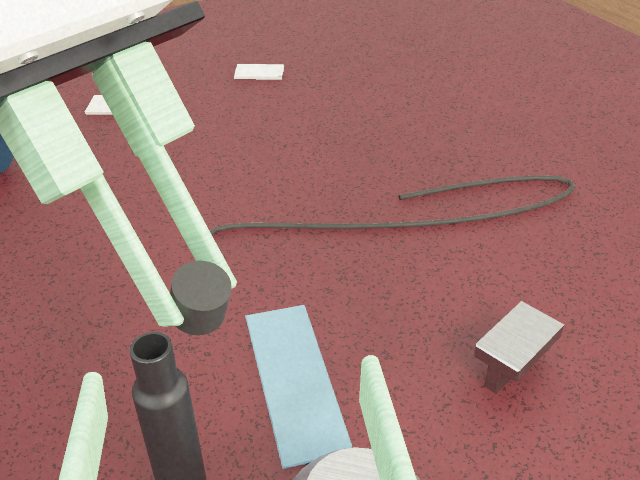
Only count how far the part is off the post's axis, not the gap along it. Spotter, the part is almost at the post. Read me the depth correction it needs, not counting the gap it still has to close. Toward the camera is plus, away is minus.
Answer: +6.3 mm
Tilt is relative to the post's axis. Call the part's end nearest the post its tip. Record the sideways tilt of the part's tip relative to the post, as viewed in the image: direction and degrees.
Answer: Left, 9°
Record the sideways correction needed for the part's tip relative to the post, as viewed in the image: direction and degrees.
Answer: Right, 9°
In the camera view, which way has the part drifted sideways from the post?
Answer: To the right
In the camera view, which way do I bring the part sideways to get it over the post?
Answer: To the left
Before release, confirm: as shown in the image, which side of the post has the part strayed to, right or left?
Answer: Right
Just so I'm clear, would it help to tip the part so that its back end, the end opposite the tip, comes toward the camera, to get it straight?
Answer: No
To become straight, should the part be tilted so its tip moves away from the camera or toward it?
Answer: It should be tilted so its tip moves toward the camera.
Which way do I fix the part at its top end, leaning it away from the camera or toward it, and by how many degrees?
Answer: Away from the camera, 16°
